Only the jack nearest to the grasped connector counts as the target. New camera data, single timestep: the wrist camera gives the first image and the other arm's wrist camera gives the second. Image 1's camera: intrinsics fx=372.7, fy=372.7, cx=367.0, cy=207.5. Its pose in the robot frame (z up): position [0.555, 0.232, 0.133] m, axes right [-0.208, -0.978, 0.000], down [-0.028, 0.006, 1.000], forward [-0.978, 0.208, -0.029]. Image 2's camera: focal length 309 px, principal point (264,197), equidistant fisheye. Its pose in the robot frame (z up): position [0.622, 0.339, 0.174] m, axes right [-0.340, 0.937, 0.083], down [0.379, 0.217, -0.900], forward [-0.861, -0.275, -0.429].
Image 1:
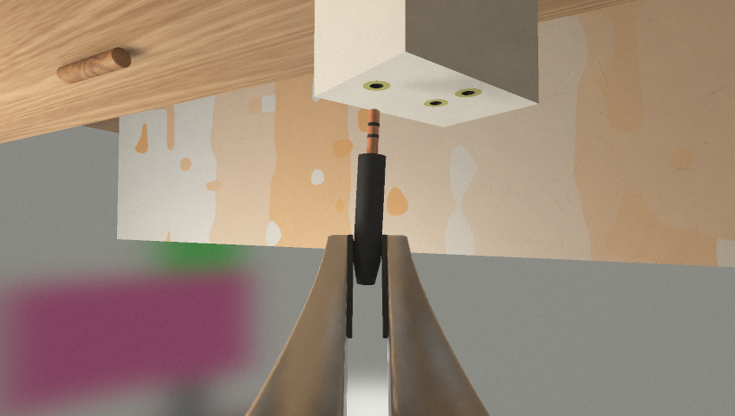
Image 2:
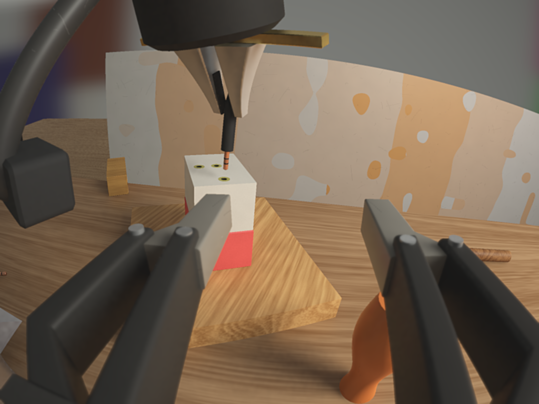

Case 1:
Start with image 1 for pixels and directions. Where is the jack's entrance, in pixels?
(376,85)

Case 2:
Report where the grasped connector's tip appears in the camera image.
(374,109)

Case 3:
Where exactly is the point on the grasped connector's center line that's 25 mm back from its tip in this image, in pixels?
(370,192)

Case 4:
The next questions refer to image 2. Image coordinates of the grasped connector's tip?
(225,169)

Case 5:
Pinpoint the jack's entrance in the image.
(224,179)

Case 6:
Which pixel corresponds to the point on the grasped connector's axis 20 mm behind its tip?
(227,141)

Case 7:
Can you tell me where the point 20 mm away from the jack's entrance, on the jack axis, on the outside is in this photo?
(225,151)

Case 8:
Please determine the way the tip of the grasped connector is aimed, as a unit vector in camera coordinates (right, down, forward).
[-0.13, 0.88, 0.45]

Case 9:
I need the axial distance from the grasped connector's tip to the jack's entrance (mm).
7.2

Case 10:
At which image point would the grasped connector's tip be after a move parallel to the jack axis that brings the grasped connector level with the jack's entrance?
(225,179)

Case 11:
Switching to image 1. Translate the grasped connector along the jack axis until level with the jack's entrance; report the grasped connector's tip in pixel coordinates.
(374,86)

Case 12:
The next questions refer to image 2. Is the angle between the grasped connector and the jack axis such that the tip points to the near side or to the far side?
Far side

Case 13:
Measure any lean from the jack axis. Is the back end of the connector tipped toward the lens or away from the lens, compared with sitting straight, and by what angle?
Toward the lens, 2°

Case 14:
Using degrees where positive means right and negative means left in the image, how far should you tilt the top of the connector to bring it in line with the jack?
-2°

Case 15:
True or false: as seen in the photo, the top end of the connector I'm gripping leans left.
False

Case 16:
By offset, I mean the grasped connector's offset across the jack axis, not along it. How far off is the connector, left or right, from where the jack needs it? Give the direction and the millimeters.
0.7 mm right

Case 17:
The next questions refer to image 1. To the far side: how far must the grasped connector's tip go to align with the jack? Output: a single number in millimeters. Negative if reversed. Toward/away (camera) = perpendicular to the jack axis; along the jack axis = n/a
-0.3
